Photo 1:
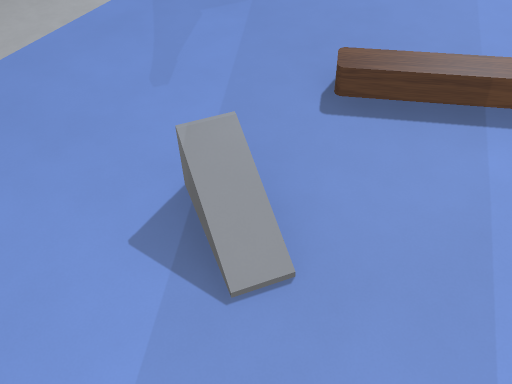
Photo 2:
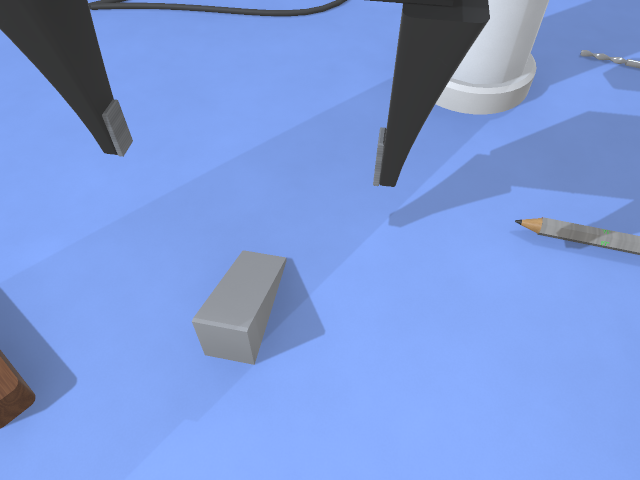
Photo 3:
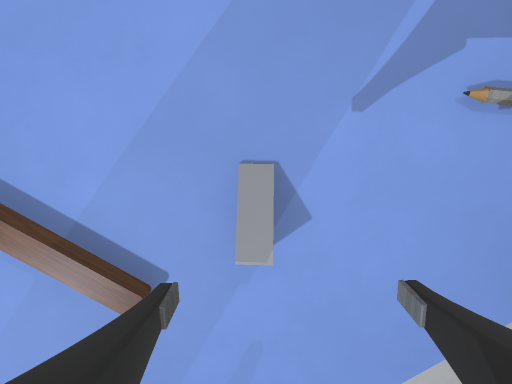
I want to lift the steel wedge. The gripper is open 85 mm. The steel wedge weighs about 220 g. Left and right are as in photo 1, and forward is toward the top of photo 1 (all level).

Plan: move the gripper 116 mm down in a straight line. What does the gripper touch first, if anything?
The table
